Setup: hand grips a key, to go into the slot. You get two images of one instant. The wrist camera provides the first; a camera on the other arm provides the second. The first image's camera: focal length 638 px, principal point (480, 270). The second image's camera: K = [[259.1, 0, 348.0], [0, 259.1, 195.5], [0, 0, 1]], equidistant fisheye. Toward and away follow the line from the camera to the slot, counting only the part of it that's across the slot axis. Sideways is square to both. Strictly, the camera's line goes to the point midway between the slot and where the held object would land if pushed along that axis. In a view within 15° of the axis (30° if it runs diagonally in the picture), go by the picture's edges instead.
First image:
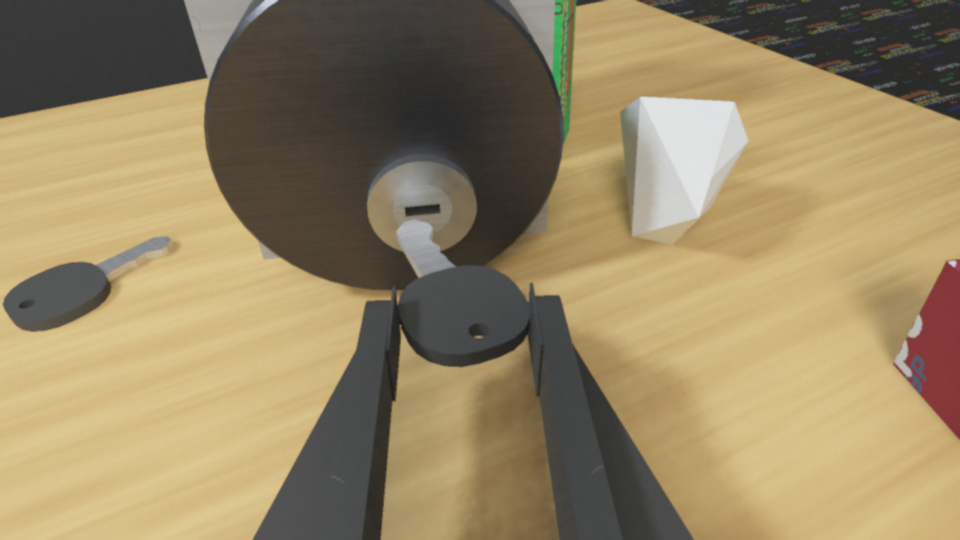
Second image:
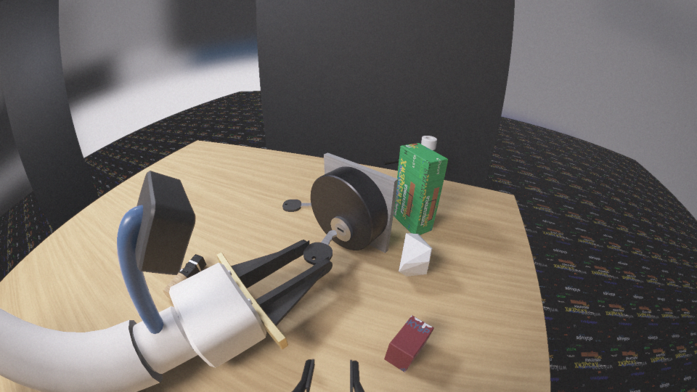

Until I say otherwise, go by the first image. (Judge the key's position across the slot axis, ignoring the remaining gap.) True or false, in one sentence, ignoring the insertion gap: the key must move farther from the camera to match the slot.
False, it must not move farther from the camera.
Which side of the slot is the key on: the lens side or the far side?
the far side
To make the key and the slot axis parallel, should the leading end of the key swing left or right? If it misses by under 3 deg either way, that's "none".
right
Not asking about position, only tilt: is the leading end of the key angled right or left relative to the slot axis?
left
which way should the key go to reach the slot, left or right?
right
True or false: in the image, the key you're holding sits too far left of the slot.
True
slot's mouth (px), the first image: (422, 210)
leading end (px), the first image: (409, 224)
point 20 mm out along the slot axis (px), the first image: (427, 258)
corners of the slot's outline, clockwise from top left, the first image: (404, 207), (439, 203), (440, 213), (405, 216)
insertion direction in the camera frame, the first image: [-0.12, -0.61, 0.79]
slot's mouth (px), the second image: (340, 229)
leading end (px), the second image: (334, 231)
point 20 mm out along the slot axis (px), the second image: (326, 239)
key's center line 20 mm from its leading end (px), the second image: (325, 244)
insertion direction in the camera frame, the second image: [0.65, -0.40, 0.64]
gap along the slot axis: 0.46 cm
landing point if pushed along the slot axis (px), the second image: (337, 229)
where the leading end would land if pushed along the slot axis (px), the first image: (408, 214)
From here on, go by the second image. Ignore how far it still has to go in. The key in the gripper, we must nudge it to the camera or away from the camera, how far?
To the camera, 2.8 mm.
